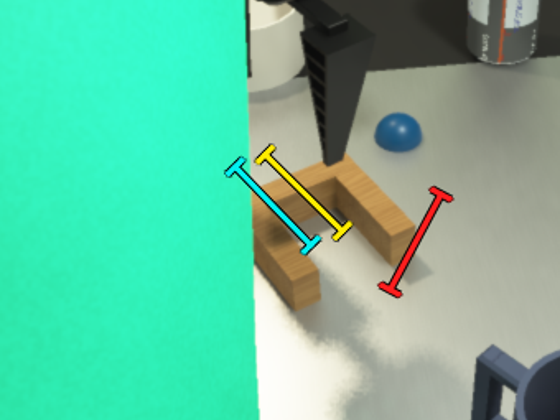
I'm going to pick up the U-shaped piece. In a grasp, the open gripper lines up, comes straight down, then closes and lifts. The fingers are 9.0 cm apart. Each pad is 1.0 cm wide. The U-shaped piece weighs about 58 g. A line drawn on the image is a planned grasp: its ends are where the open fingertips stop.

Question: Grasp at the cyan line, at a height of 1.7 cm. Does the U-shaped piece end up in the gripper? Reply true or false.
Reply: true
